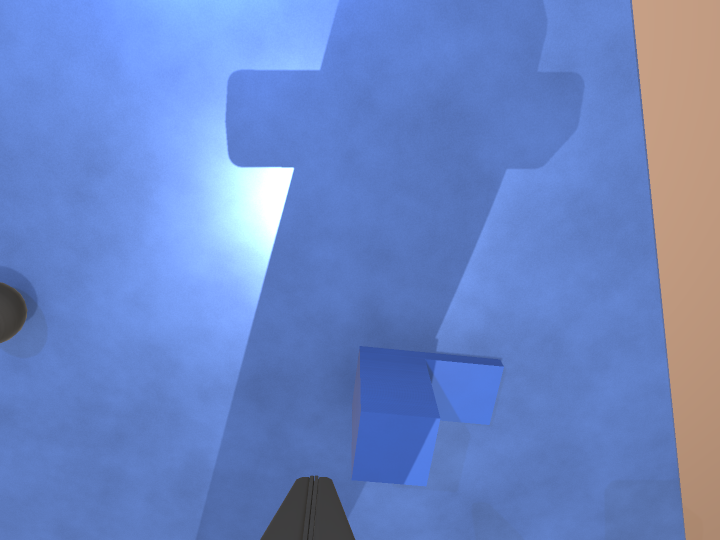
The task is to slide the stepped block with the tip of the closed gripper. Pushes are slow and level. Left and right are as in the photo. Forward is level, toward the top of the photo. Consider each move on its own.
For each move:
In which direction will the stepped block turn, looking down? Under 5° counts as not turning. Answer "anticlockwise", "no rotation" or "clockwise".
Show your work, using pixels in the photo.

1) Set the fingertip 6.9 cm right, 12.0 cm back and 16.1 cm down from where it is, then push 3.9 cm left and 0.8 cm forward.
Center of mass: (400, 407)
Path: (447, 438) to (386, 429)
Looking along the push, its line passes 2.0 cm left of the center of mass.
Pushing on the left turns it clockwise.
Answer: clockwise

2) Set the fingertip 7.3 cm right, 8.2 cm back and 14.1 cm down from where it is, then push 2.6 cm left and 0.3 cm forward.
Center of mass: (400, 407)
Path: (464, 409) to (419, 405)
Looking along the push, its line passes 1.5 cm right of the center of mass.
Pushing on the right turns it counterclockwise.
Answer: anticlockwise

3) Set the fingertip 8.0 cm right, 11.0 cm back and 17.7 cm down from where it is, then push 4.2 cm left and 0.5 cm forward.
Center of mass: (400, 407)
Path: (459, 410) to (396, 405)
Looking along the push, its line passes 1.2 cm left of the center of mass.
Pushing on the left turns it clockwise.
Answer: clockwise

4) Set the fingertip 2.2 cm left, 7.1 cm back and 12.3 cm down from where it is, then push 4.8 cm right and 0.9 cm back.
Center of mass: (400, 407)
Path: (296, 412) to (384, 426)
Looking along the push, its line passes 1.0 cm left of the center of mass.
Pushing on the left turns it clockwise.
Answer: clockwise
